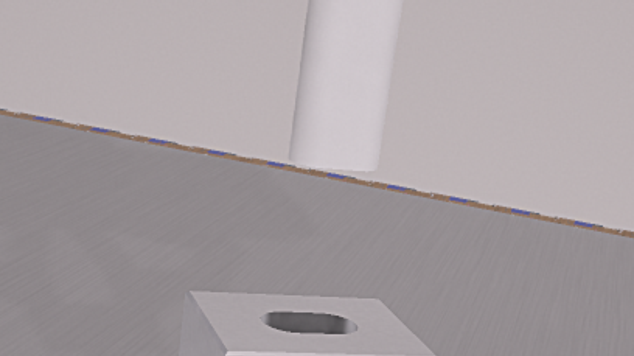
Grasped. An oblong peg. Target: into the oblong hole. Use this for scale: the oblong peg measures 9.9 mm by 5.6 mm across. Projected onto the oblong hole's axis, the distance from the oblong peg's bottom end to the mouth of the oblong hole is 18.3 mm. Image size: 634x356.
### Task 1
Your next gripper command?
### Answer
It's lined up and straight, so slide it straight in.
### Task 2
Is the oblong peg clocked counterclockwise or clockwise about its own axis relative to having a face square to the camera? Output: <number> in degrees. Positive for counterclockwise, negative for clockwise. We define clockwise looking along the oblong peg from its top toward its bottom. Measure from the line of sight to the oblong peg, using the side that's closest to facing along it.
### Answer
19
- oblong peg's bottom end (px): (332, 163)
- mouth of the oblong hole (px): (309, 322)
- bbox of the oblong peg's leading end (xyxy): [288, 155, 376, 171]
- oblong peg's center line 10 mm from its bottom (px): (346, 69)
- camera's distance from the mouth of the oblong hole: 14.9 cm
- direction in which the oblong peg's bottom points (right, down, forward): [-0.15, 0.92, 0.37]
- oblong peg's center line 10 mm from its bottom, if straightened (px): (346, 69)
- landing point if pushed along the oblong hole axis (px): (310, 323)
